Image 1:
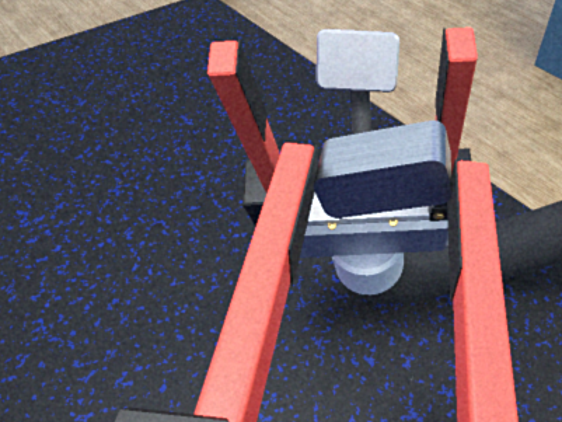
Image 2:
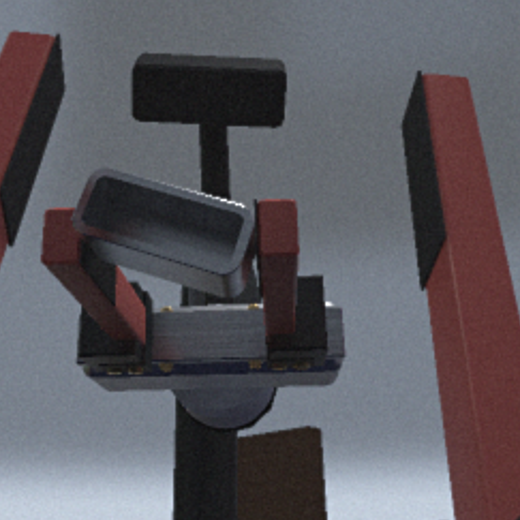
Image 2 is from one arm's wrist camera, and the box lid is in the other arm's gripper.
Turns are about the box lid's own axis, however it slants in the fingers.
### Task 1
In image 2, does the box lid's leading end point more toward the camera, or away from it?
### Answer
Toward
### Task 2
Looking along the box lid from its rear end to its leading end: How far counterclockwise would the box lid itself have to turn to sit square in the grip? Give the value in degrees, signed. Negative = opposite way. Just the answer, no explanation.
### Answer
-19
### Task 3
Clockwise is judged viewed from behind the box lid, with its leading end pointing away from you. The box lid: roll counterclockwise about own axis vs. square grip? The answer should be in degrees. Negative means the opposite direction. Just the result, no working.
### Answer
19
